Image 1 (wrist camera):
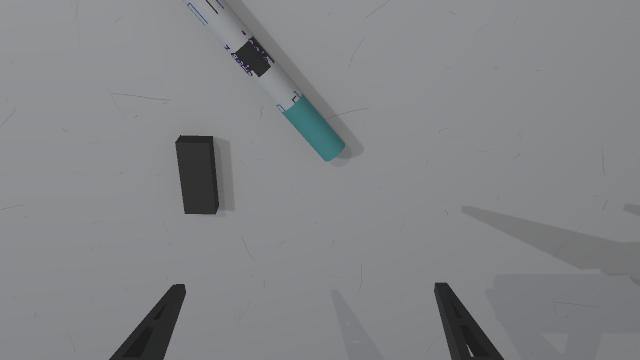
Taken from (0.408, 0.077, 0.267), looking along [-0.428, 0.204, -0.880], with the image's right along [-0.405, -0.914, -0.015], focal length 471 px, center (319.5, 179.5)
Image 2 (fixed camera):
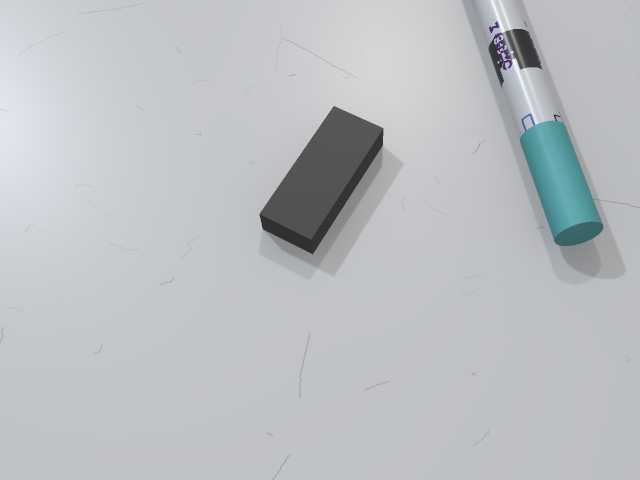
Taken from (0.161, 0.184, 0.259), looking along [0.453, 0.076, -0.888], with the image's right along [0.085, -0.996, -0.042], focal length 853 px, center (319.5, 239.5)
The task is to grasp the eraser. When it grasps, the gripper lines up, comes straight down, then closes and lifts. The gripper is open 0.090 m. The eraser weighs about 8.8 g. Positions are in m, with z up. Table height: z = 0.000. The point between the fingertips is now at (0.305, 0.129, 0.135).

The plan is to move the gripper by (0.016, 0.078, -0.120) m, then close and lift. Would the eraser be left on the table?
Yes.
